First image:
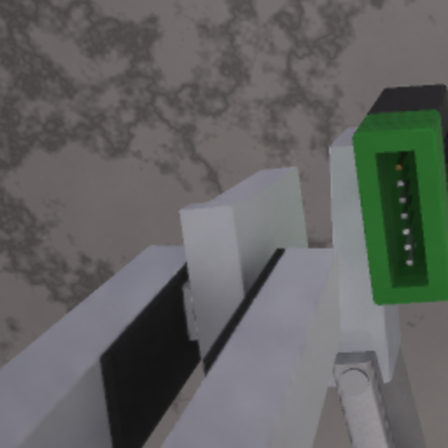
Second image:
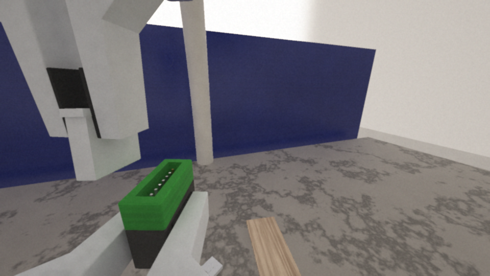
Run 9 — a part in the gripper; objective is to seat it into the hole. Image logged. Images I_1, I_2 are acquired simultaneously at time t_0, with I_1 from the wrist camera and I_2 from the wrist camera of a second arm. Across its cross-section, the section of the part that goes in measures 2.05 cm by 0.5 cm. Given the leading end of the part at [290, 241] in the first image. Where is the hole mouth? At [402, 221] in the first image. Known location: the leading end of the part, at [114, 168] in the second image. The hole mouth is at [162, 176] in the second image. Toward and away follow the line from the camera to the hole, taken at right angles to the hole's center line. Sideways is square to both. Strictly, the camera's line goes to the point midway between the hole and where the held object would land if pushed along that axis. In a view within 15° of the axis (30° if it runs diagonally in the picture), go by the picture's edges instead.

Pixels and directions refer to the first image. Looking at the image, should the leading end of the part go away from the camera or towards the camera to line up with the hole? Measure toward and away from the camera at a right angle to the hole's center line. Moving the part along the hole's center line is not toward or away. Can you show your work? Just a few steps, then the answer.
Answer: The first image: leading end at [290, 241], hole at [402, 221]
The second image: leading end at [114, 168], hole at [162, 176]
Let g be the gap along the axis, d the offset away from the first image's camera, and s the offset to the right in the first image
s ≈ -12.8 mm
In the first image it looks 6.4 mm out along the axis: 0.49 g + 0.86 d + 0.13 s = 6.4
In the second image it looks 5.8 mm out along the axis: 0.89 g - 0.24 d - 0.4 s = 5.8
Solving: g = 2.9 mm, d = 7.8 mm
Final answer: towards
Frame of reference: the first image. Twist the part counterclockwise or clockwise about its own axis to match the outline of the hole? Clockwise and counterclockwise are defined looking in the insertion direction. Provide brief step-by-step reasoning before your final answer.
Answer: Across its leading end, its midline runs from [280, 167] to [299, 313]
Matched to the hole, that would run from [283, 167] to [296, 313]
So it's rolled about 2° counterclockwise
Final answer: clockwise
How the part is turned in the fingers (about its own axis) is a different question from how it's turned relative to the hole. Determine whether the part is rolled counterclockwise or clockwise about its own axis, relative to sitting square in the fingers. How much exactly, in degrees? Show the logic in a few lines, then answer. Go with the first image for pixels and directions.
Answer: Across its leading end, its midline runs from [280, 167] to [299, 313]
Square in the fingers, that would run from [289, 167] to [290, 313]
So it's rolled about 7° counterclockwise
Final answer: counterclockwise, 7°
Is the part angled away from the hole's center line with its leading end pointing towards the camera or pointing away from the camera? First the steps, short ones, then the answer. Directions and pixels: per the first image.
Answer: Leading end at [290, 241]
10 mm back along its center line: [257, 273]
If it were straight, that would be at [261, 285]
The difference has a component of 8.7 px towards the camera
At about 7.38 px/mm, that's 8.7 / 7.38 = 1.2 mm
Its back end leans asin(1.2 / 10) = 7° that way, so its leading end points away from the camera
Final answer: away
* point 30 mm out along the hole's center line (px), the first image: [353, 384]
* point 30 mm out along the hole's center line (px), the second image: [147, 79]
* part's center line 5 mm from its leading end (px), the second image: [112, 153]
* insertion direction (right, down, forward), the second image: [-0.01, 0.95, 0.31]
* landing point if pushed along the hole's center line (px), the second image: [116, 176]
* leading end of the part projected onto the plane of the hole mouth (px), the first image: [297, 230]
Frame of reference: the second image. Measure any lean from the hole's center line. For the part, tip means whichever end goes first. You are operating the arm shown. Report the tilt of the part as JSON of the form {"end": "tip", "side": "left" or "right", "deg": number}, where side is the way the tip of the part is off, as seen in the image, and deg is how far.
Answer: {"end": "tip", "side": "left", "deg": 4}
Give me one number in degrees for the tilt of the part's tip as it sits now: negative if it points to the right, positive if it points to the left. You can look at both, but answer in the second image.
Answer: +4°
